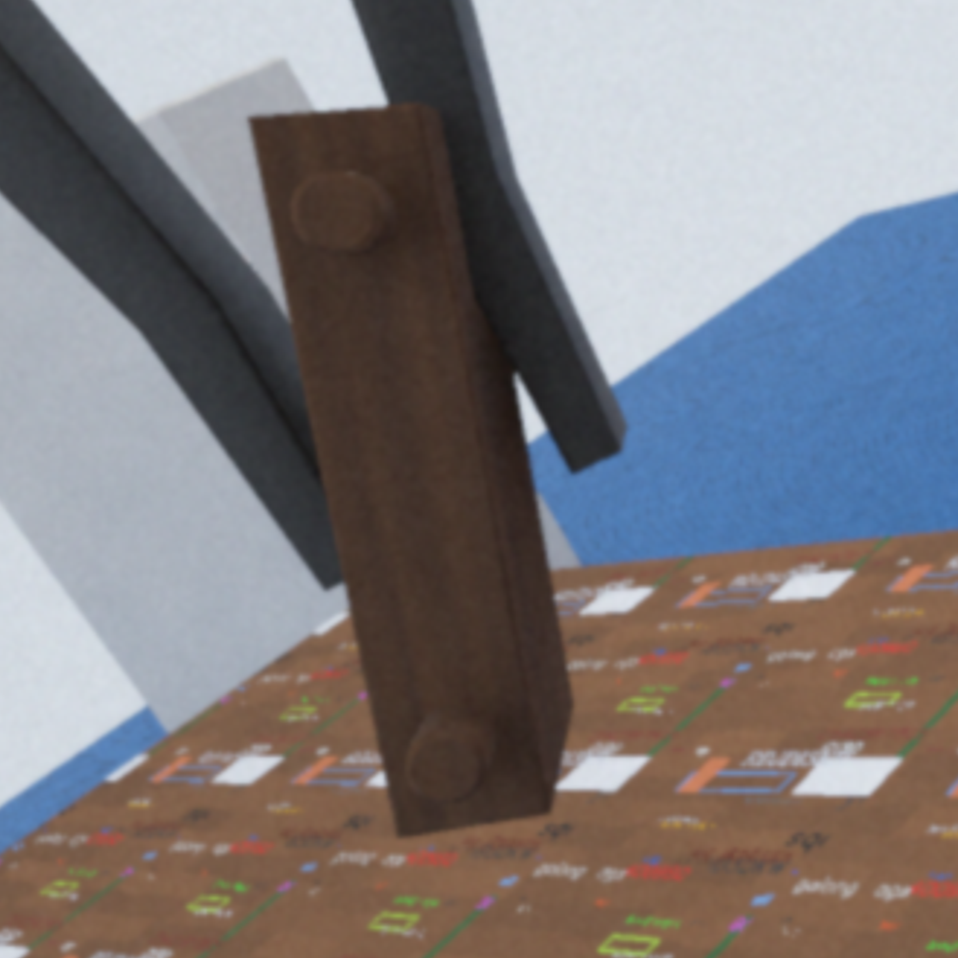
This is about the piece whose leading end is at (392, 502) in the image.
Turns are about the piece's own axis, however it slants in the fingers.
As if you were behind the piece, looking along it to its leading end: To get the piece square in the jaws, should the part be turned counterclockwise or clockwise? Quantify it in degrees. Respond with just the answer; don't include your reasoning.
Clockwise, 19°
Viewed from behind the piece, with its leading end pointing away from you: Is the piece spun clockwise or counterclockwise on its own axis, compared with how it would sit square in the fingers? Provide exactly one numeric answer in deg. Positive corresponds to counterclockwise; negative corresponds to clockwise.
19
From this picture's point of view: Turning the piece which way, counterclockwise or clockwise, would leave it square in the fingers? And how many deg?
Counterclockwise, 19°
